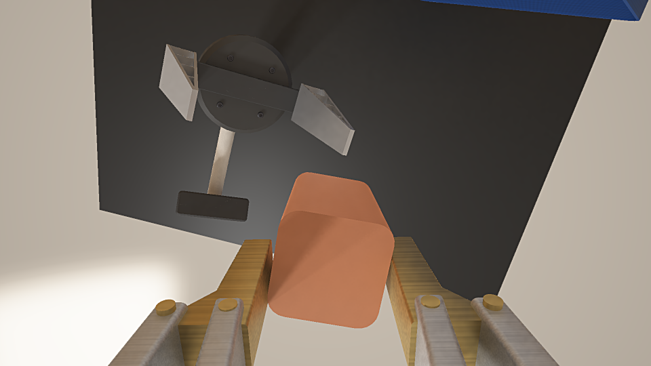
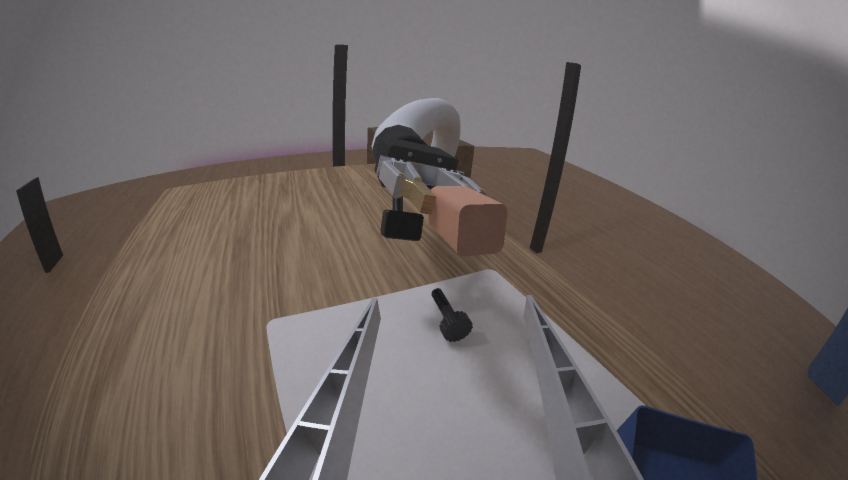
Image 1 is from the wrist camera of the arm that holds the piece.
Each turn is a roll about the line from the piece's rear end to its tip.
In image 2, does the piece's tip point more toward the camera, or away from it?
toward

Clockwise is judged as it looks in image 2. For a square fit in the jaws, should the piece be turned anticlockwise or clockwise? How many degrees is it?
clockwise, 11°

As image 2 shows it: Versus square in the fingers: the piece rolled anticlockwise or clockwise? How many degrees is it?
anticlockwise, 11°

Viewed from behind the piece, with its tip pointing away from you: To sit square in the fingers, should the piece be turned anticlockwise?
yes

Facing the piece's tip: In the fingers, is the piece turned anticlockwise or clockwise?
anticlockwise
